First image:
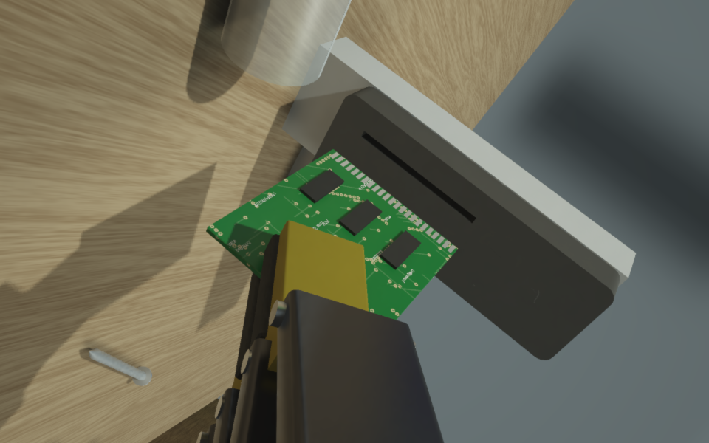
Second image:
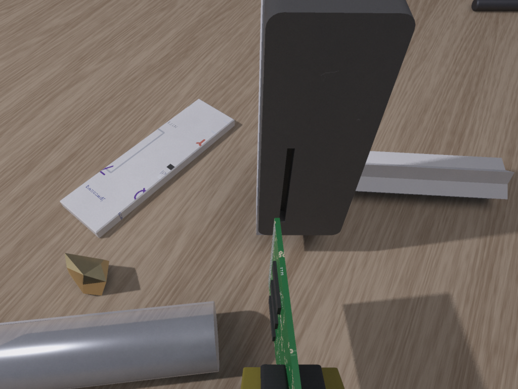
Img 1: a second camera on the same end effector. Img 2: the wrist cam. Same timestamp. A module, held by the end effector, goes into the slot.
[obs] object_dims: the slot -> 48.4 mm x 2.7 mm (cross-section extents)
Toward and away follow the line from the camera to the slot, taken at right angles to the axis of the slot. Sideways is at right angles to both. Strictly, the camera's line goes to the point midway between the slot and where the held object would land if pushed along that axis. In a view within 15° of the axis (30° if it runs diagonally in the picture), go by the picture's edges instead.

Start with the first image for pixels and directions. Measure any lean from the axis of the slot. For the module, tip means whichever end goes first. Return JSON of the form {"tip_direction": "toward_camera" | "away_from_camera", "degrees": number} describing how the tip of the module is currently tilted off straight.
{"tip_direction": "toward_camera", "degrees": 4}

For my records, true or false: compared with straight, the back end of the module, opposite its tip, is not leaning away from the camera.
False

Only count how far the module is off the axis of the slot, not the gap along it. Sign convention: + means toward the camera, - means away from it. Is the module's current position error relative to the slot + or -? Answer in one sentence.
The error is +.

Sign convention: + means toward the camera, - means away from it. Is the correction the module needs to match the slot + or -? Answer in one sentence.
The correction is -.

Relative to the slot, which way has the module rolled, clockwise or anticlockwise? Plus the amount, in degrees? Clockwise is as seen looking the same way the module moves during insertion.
0°

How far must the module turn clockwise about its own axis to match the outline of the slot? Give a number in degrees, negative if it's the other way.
0

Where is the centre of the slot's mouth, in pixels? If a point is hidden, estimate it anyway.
(417, 176)

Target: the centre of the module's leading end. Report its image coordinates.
(393, 199)

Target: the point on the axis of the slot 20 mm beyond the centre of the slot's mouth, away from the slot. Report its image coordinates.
(391, 197)

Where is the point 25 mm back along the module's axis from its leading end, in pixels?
(348, 236)

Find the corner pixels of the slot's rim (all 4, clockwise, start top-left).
(364, 130), (476, 217), (472, 223), (360, 136)

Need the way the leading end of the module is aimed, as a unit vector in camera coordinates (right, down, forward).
[0.52, -0.43, 0.74]

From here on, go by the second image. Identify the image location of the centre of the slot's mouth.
(285, 189)

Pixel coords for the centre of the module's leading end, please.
(273, 253)

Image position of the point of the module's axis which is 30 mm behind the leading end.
(282, 343)

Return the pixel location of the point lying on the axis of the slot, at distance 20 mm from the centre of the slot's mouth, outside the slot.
(288, 233)

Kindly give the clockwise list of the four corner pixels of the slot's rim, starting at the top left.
(287, 148), (295, 148), (284, 222), (278, 222)

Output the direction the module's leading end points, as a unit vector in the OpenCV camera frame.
[-0.07, -0.81, 0.58]

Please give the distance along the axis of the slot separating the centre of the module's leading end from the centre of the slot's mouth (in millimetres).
29.7 mm

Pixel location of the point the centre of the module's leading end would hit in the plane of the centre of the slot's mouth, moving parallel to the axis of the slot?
(270, 185)

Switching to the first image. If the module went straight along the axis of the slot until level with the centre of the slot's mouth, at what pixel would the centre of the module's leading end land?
(432, 167)
